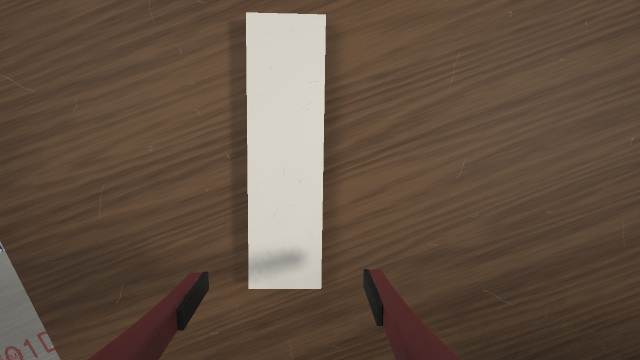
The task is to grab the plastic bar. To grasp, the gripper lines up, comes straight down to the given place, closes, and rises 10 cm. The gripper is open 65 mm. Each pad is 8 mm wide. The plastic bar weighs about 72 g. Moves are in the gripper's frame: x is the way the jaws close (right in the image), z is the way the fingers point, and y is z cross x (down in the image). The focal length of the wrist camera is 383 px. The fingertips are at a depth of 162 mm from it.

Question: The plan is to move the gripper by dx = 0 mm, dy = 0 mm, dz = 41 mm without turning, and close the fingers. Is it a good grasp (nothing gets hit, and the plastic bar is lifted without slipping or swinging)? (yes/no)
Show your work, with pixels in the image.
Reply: Open fingertips: [229, 249] and [353, 247]
Their height above the table: 17 mm
Way in: clear.
Between the pads: nothing. They close 2 mm short of it.
Answer: no

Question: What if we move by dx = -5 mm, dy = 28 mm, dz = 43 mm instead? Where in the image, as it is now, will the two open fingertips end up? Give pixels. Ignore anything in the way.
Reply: [222, 298] and [341, 296]

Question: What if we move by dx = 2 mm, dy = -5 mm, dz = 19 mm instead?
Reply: [222, 254] and [361, 252]

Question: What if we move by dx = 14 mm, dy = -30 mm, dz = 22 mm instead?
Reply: [249, 200] and [387, 198]

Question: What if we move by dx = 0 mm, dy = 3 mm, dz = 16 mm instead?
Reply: [218, 273] and [358, 270]

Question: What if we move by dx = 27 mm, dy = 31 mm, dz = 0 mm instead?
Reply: [274, 348] and [422, 344]

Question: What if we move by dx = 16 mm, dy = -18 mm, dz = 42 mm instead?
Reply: [258, 214] and [381, 212]

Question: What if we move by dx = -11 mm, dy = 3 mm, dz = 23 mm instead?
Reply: [198, 266] and [333, 264]
